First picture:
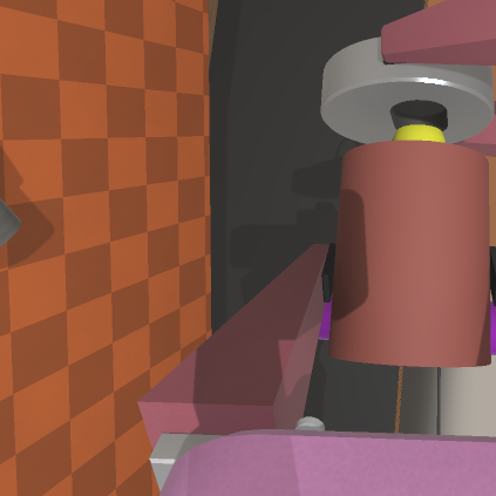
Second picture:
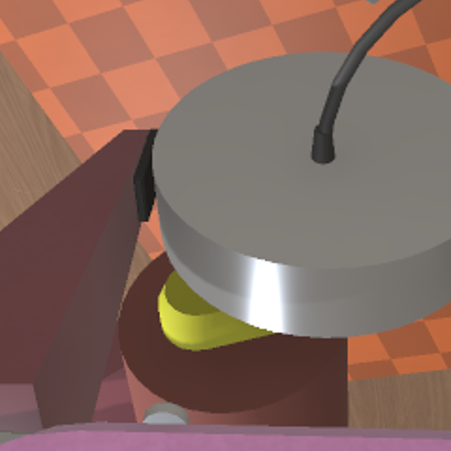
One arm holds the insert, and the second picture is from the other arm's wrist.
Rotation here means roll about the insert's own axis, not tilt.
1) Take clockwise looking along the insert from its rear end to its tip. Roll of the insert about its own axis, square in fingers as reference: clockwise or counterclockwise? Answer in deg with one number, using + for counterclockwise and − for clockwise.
-11
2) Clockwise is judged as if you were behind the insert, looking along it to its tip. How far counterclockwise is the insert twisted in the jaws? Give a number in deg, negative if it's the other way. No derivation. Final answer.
-11
